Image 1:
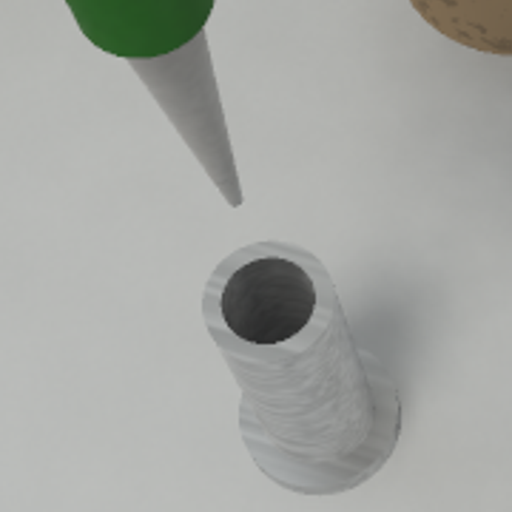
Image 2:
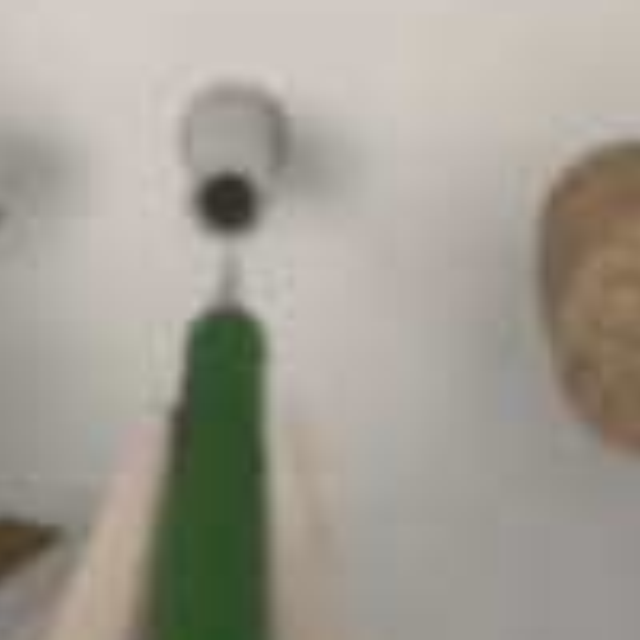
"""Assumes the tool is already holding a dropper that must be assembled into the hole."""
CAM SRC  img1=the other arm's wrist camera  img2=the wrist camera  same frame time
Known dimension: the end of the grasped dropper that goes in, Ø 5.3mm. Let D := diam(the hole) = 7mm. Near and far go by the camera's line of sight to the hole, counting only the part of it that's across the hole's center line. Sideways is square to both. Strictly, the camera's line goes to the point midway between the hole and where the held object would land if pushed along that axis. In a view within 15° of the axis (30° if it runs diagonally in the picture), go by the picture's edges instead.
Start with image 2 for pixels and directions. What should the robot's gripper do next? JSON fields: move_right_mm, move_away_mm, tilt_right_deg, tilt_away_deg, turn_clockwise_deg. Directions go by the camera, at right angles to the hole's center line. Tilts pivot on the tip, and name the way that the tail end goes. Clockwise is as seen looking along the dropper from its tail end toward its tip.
{"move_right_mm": -0.5, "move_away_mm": -0.5, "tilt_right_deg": 0, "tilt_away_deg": 0, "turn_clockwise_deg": 0}

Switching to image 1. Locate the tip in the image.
(235,199)

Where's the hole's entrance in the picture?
(268,300)

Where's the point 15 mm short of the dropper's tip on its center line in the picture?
(181,78)

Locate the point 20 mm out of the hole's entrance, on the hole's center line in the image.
(209,170)

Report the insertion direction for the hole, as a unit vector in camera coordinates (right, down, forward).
[0.02, 0.34, 0.94]

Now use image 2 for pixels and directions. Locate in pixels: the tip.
(231,255)

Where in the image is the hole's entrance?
(229,202)

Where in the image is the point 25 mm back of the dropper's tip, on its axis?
(225,351)

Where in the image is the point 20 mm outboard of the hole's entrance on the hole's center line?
(225,267)

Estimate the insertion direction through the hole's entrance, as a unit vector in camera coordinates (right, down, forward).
[-0.03, -0.15, 0.99]

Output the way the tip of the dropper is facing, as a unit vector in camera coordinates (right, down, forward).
[-0.03, -0.14, 0.99]

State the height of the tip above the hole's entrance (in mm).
15.1 mm

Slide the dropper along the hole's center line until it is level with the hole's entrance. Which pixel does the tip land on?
(233,207)

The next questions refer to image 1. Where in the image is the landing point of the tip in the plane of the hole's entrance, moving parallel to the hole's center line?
(276,295)
